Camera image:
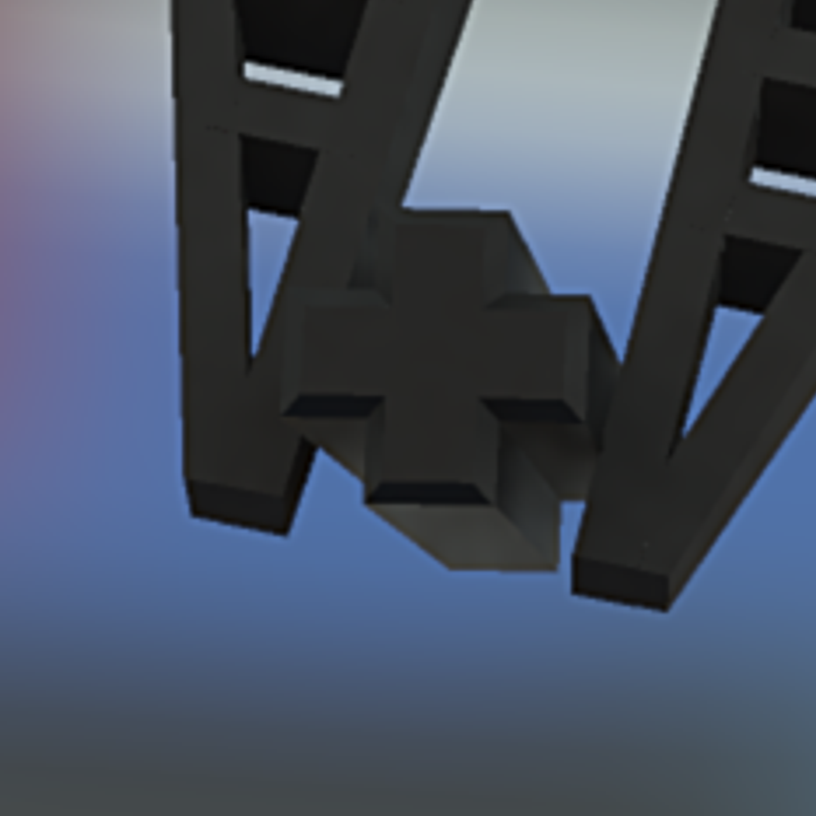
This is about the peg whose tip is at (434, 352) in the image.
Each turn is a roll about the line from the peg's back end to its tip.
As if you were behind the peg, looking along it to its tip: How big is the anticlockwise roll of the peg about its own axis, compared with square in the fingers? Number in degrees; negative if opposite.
-10
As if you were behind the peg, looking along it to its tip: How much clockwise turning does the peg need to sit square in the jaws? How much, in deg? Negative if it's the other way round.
-10
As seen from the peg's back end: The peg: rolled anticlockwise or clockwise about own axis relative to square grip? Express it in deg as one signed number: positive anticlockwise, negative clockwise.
-10
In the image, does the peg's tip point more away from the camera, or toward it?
Toward
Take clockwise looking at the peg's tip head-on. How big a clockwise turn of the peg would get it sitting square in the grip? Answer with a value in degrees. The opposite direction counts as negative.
10
